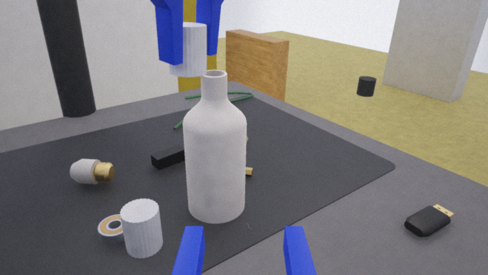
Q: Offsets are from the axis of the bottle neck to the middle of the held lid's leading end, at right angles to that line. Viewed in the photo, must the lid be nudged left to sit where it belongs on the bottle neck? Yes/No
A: No

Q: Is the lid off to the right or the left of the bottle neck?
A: It's off to the left.
